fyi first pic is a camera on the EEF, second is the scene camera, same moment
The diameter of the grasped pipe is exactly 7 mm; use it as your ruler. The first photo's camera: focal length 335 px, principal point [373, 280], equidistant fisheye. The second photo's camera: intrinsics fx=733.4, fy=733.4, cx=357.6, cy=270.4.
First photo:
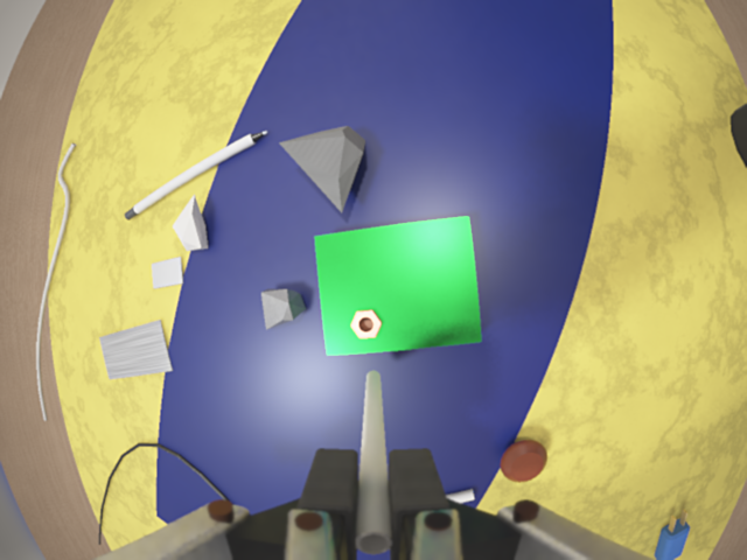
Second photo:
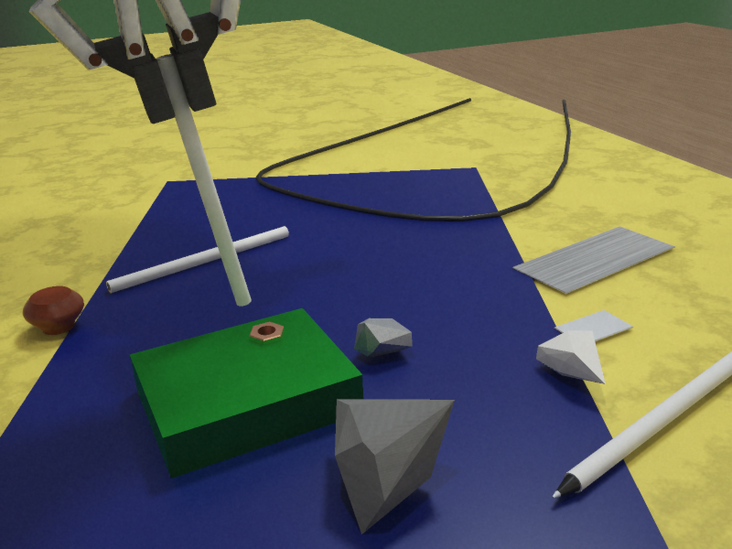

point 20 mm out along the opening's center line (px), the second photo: [262, 290]

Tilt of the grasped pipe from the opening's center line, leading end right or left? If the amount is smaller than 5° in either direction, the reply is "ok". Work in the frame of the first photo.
left

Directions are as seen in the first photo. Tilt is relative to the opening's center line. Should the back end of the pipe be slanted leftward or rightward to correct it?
It should be slanted leftward.
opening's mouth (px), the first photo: [365, 324]
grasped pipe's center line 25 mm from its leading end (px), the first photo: [373, 393]
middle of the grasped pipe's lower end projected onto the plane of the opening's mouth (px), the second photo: [244, 305]
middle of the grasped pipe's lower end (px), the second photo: [243, 301]
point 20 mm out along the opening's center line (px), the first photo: [357, 330]

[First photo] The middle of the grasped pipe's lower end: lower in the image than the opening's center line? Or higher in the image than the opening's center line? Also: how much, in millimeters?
lower, 26.8 mm

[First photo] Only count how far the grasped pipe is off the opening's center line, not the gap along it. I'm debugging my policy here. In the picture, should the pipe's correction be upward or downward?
Upward
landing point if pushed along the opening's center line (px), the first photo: [374, 376]
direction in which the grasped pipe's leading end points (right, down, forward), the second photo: [0.20, 0.85, 0.48]
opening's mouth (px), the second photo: [266, 330]
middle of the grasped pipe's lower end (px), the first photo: [373, 377]

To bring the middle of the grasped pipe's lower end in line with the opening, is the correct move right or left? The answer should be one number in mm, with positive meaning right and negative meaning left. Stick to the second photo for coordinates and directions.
8.6
